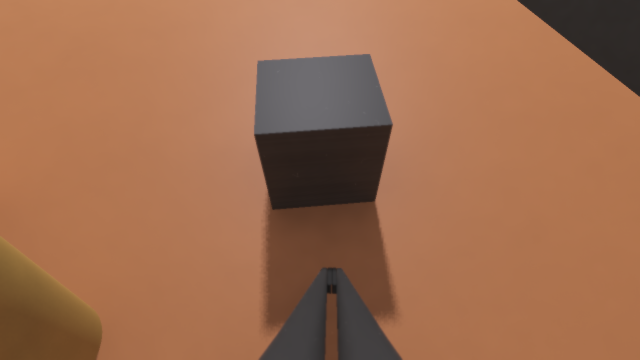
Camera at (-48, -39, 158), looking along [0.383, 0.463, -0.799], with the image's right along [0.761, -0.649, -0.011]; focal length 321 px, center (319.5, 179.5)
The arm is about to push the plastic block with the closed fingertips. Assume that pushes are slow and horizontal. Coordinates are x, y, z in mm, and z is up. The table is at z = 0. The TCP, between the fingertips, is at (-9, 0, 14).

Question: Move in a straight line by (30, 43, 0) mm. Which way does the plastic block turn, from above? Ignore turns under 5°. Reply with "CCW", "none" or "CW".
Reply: none

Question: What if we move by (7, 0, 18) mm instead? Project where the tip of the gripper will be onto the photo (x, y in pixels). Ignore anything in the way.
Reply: (345, 245)

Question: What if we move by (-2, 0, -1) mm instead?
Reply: (328, 275)

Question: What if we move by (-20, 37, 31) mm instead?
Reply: (237, 208)
